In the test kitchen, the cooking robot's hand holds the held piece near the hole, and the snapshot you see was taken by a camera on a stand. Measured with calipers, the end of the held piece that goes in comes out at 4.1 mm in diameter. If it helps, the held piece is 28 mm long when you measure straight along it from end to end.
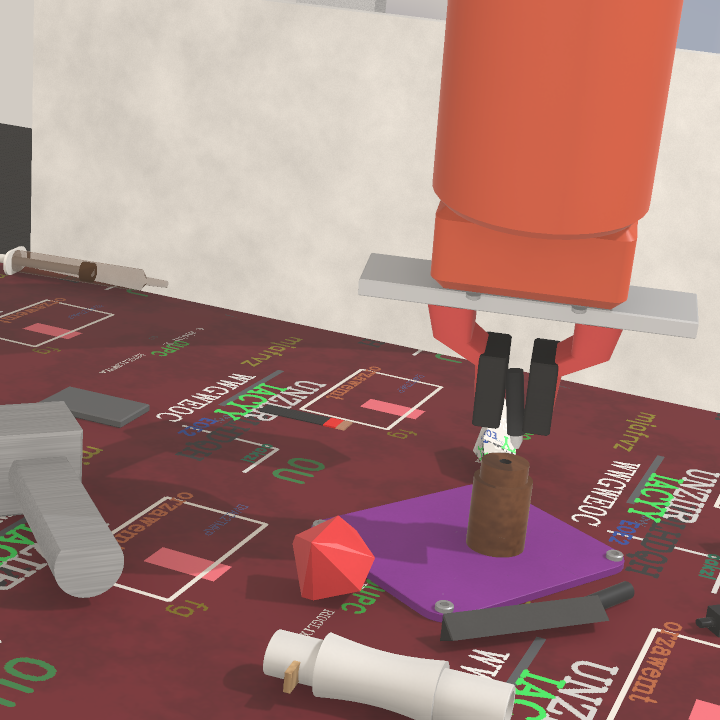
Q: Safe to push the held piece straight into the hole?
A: Not yet. Tilt the held piece's top 8.4° to the right, pivoting on its tip. Move the held piece 3 mm to the left and 5 mm away from the viewer. Then slide it straight in.
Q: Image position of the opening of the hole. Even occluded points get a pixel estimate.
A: (505, 461)
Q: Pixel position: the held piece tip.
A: (516, 448)
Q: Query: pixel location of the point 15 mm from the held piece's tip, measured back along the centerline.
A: (515, 406)
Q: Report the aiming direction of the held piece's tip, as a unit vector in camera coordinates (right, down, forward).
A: [0.06, 0.96, 0.28]
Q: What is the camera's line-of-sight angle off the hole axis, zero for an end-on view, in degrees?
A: 68.5
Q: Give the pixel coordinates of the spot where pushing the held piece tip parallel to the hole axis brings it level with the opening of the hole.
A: (513, 468)
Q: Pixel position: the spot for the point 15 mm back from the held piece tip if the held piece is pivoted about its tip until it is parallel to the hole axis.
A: (521, 407)
